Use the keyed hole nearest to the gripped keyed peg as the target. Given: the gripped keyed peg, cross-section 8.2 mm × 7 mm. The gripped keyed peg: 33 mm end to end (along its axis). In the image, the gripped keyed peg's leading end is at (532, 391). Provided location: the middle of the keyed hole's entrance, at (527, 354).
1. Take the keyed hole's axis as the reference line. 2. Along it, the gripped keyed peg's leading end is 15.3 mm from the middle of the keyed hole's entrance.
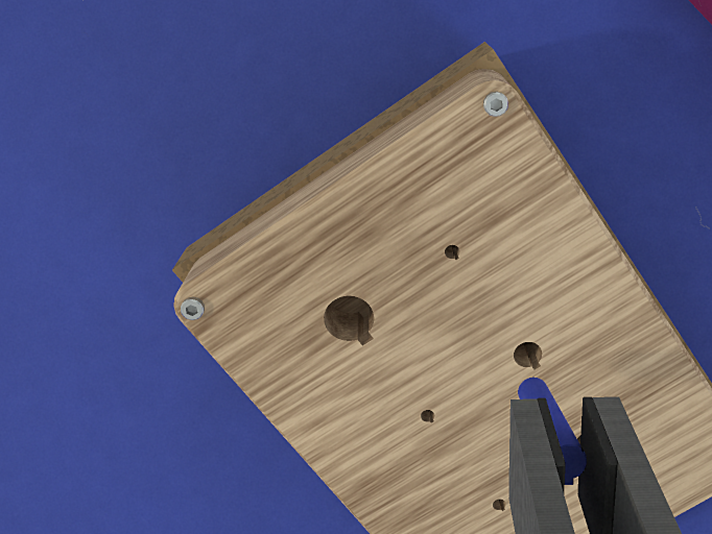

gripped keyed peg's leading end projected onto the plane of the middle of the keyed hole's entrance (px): (520, 356)
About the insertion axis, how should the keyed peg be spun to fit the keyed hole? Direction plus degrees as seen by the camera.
CCW 33°
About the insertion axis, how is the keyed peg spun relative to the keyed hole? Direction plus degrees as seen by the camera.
CW 33°
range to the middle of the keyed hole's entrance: 19.5 cm
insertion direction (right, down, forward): [-0.03, -0.30, 0.95]
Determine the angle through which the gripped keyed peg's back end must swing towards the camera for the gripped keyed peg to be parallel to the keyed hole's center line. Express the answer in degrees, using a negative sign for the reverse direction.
-9
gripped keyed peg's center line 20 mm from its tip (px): (553, 431)
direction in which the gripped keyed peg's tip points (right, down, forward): [-0.04, -0.13, 0.99]
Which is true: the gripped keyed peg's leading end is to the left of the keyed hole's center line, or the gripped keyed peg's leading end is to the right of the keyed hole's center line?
left
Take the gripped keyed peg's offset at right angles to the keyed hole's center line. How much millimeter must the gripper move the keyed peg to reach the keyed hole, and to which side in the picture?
1.8 mm to the right
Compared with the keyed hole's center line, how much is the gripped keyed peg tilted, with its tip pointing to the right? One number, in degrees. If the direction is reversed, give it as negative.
-4
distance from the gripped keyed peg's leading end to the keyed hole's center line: 1.8 mm
